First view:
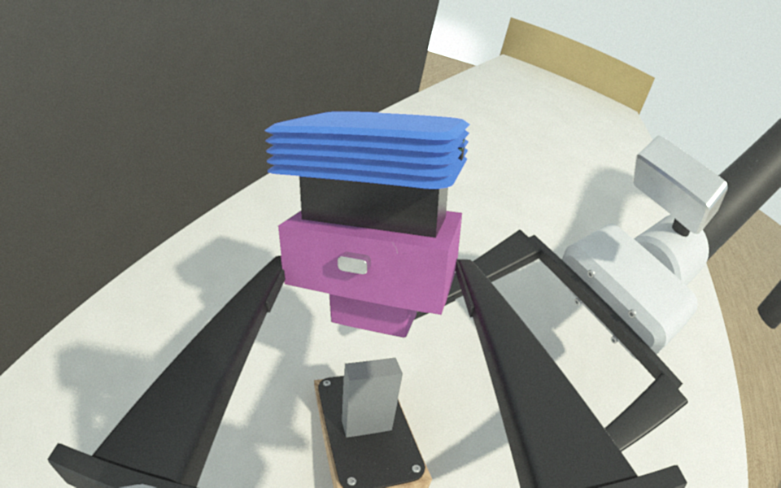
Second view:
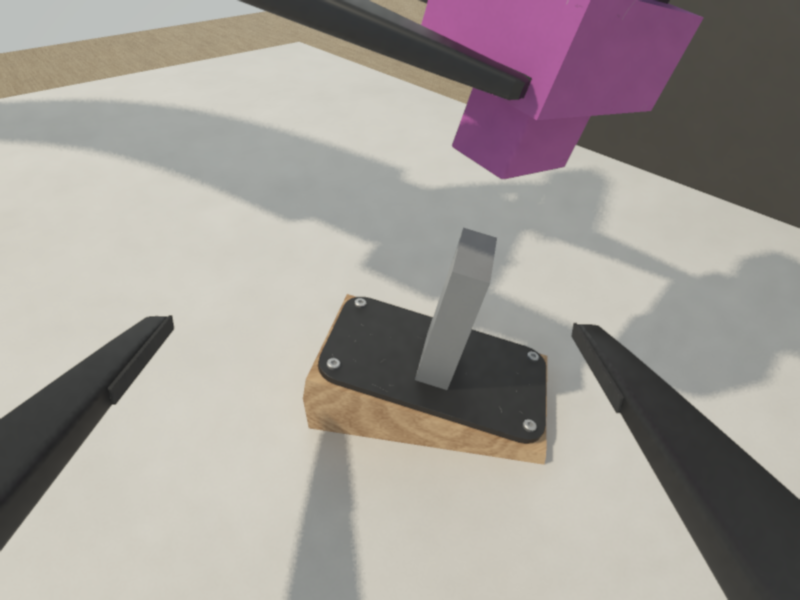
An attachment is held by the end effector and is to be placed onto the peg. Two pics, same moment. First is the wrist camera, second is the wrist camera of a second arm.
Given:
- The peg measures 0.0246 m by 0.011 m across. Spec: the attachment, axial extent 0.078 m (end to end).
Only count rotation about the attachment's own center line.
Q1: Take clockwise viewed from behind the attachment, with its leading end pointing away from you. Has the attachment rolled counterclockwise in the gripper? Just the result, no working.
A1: no

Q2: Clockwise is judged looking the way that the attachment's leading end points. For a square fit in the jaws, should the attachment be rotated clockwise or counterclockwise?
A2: counterclockwise

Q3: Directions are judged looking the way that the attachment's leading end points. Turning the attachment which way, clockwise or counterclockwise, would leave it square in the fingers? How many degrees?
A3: counterclockwise, 17.1°

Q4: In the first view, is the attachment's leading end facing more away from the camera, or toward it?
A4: away
